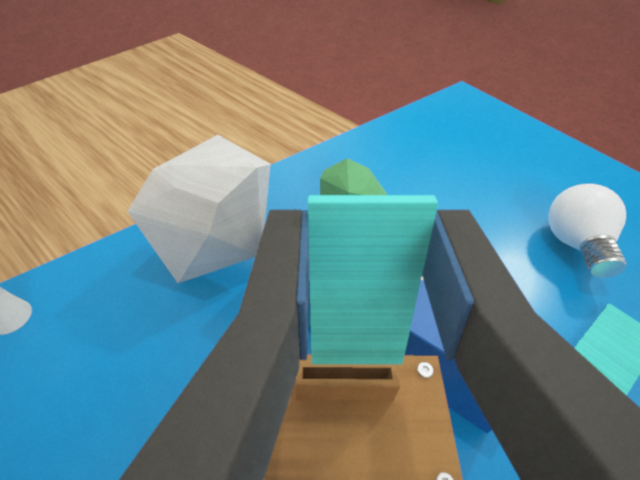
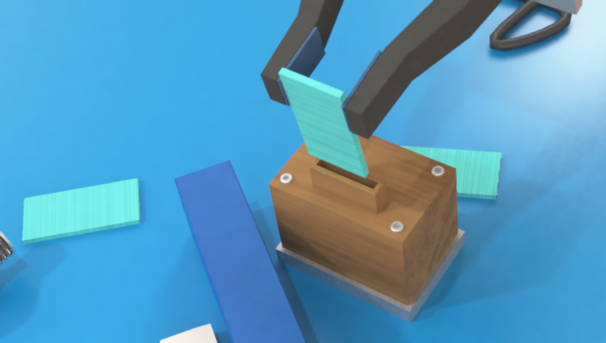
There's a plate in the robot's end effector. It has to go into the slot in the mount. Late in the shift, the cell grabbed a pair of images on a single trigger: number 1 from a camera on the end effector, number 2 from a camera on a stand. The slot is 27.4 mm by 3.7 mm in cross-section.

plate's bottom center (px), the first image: (356, 360)
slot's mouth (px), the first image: (347, 373)
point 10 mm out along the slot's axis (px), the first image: (349, 359)
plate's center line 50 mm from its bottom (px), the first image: (369, 224)
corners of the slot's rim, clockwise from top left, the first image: (302, 366), (391, 367), (392, 379), (302, 378)
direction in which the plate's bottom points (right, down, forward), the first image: [0.00, 0.78, 0.62]
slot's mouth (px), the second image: (346, 173)
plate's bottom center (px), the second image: (338, 163)
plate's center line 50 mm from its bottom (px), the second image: (314, 92)
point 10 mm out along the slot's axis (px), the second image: (344, 157)
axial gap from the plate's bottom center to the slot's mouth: 6 mm
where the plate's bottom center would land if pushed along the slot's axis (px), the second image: (340, 173)
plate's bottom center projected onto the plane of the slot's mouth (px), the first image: (354, 369)
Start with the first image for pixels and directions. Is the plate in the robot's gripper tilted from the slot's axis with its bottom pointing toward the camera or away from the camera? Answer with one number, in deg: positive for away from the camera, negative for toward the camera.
-10.2
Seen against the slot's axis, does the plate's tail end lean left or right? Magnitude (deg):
left, 3.5 degrees
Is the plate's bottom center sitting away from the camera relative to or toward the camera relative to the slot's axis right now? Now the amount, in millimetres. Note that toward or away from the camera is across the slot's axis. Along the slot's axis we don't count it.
away, 2 mm
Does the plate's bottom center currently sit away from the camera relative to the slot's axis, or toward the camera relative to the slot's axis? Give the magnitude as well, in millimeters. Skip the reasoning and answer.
away, 2 mm
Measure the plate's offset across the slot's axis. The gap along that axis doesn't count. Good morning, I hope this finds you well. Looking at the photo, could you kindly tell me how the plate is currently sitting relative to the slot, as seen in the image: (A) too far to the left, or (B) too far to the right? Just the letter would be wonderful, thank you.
B
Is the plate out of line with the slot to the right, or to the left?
right
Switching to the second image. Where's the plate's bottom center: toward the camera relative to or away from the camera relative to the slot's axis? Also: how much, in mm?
0 mm
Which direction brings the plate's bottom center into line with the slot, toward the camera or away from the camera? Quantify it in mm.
0 mm
